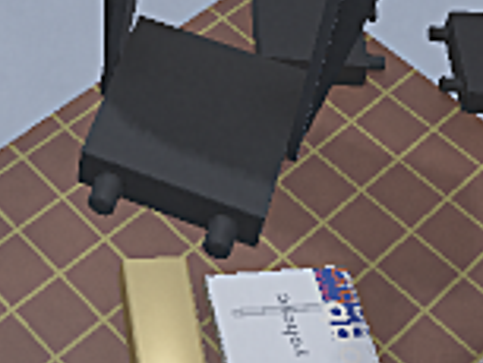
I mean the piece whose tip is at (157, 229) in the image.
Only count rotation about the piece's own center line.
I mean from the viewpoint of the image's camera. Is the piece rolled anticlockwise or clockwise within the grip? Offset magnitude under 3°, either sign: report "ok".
ok

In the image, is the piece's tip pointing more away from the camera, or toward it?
toward
